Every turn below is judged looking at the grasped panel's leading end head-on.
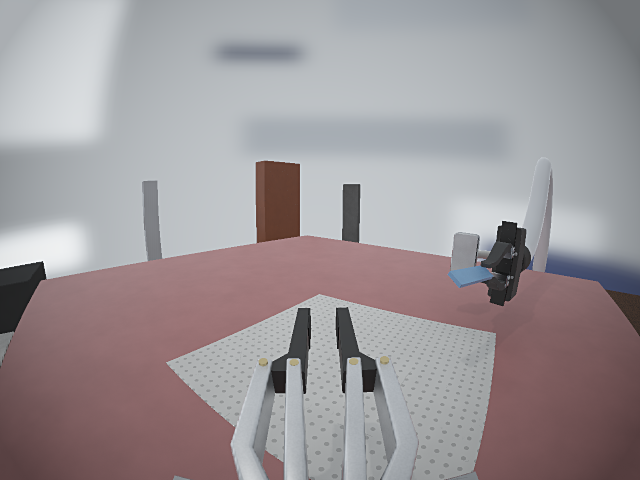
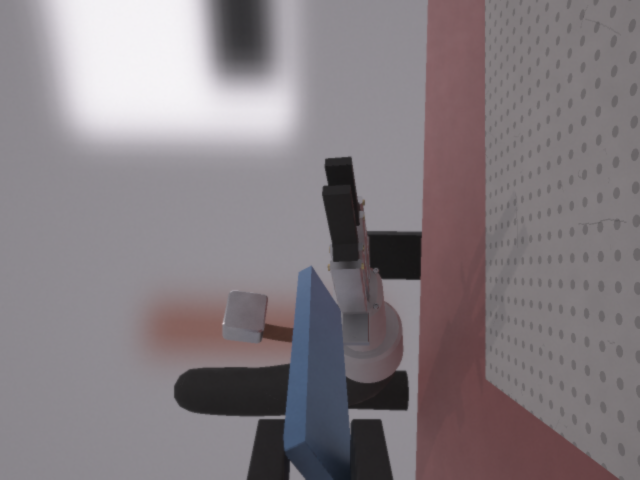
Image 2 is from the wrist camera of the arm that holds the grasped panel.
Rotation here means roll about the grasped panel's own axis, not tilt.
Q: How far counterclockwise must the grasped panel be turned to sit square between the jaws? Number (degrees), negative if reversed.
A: 30
